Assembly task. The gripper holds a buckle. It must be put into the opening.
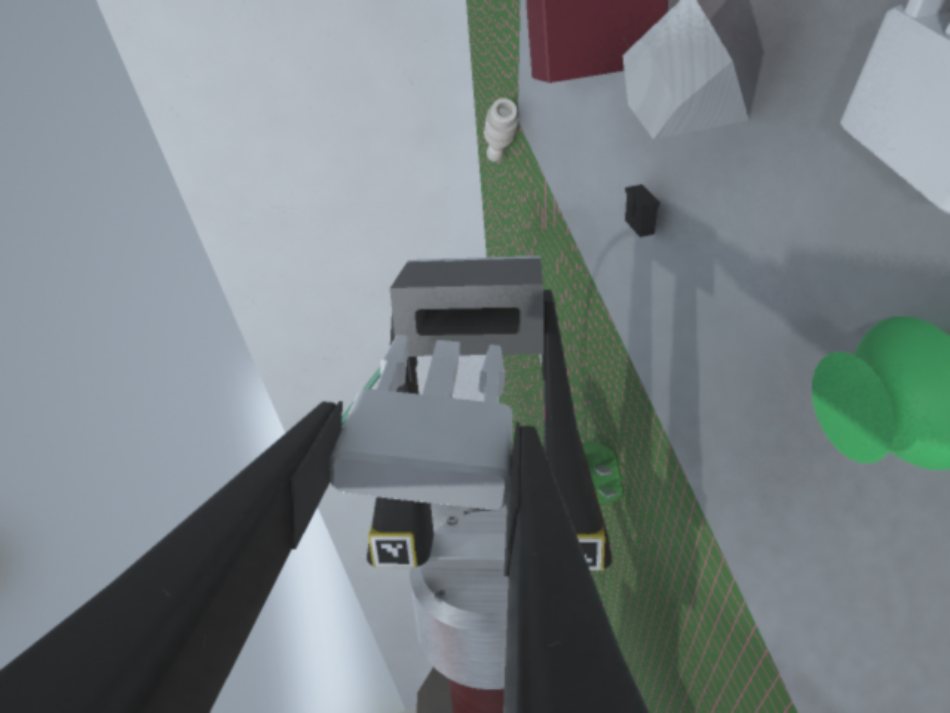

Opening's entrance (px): [467, 321]
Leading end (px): [447, 352]
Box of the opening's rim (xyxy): [414, 306, 520, 335]
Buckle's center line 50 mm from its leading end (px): [418, 482]
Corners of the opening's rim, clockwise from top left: [414, 309], [520, 306], [520, 333], [416, 335]
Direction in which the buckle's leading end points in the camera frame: [0.07, -0.49, 0.87]
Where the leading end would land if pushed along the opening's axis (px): [457, 319]

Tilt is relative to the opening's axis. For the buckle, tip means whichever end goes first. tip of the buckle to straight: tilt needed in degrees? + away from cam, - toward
+5°

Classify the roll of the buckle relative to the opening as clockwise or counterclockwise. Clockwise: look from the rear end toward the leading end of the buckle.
Clockwise
